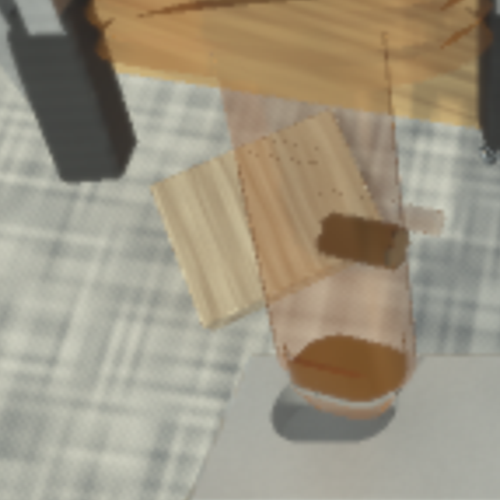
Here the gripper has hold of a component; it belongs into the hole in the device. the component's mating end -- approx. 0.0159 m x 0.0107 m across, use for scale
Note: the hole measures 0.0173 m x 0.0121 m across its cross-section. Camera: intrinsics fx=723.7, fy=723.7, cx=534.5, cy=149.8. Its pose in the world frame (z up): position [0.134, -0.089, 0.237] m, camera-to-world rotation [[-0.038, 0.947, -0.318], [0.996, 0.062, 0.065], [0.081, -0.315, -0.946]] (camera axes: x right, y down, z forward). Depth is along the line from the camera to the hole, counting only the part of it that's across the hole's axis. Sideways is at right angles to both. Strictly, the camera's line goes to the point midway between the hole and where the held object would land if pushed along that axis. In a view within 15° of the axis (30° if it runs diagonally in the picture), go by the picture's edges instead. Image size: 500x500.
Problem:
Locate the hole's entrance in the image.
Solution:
(335, 404)
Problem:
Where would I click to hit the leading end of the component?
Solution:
(352, 394)
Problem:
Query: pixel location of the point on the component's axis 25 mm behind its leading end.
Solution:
(329, 242)
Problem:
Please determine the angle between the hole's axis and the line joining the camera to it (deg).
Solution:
41°
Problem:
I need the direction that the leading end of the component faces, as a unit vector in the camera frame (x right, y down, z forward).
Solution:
[0.00, 0.89, 0.45]
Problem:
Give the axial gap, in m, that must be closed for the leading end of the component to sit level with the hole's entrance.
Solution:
0.003 m
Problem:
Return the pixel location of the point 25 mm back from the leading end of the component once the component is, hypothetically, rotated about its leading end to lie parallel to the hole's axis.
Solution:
(324, 253)
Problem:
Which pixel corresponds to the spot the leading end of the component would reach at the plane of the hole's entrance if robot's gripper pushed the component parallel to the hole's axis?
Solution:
(355, 407)
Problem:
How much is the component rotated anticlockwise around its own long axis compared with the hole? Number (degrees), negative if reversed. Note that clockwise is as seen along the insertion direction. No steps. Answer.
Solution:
-18
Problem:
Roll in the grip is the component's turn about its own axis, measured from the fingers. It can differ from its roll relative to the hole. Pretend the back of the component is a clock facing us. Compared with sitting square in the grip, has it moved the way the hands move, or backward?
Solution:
It has moved the way the hands move, 31°.
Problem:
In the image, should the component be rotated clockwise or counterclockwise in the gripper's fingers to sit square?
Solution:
counterclockwise
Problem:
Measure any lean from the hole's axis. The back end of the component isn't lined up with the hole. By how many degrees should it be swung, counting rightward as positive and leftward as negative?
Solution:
-2°
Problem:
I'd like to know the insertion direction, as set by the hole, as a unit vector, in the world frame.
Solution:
[0.64, 0.09, -0.77]
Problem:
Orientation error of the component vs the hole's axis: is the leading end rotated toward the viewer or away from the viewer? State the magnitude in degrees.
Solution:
Toward, 5°
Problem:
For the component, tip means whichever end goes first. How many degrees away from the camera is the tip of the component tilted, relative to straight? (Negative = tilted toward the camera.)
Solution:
-5°
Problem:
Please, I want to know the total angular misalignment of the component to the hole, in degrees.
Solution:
5°
